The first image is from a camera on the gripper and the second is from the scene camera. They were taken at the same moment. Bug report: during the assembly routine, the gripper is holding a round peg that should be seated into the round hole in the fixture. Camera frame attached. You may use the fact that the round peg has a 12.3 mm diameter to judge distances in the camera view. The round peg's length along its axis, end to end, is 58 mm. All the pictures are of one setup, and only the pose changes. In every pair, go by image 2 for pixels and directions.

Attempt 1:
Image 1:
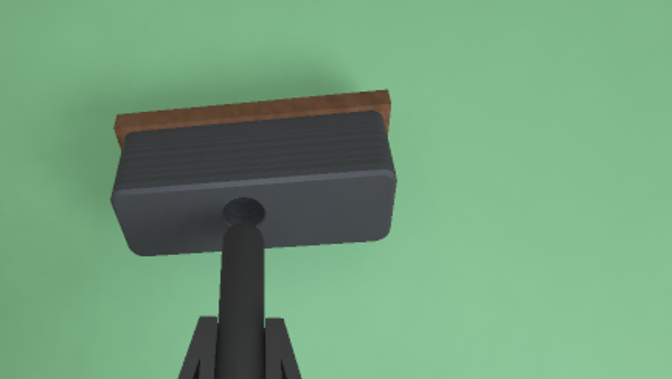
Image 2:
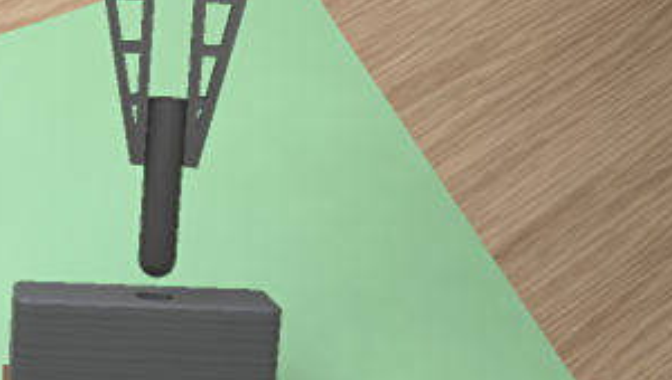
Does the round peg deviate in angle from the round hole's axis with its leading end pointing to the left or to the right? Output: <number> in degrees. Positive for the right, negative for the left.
0.0

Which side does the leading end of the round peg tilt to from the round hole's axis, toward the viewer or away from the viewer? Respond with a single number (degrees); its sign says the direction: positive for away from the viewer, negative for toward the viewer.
0.0
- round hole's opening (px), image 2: (154, 295)

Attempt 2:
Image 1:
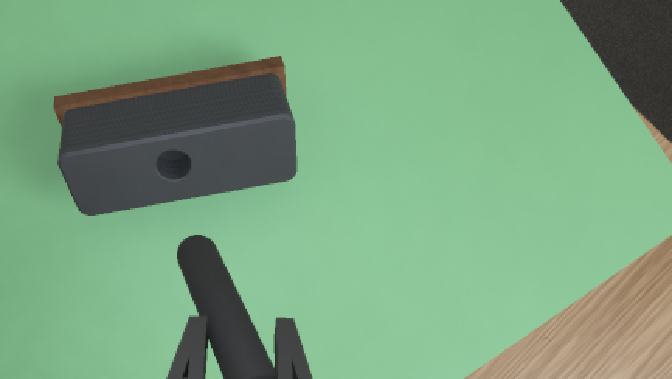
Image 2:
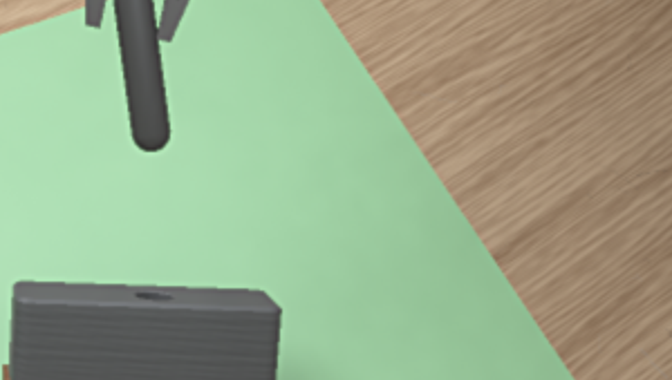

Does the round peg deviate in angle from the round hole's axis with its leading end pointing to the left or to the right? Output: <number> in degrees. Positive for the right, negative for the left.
11.1

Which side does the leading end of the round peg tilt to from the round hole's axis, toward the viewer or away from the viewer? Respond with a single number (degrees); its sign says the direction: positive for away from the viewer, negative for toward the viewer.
4.1
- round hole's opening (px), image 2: (154, 295)

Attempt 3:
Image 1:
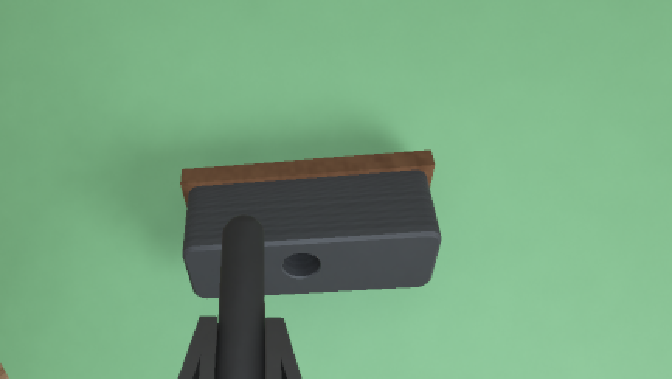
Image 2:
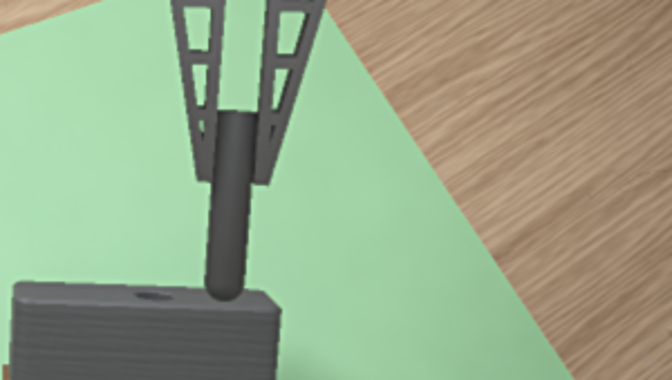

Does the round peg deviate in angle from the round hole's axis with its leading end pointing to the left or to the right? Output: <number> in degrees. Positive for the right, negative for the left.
0.1

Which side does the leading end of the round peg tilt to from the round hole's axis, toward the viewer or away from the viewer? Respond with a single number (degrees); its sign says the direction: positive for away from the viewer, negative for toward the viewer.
-3.0
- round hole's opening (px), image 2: (154, 295)
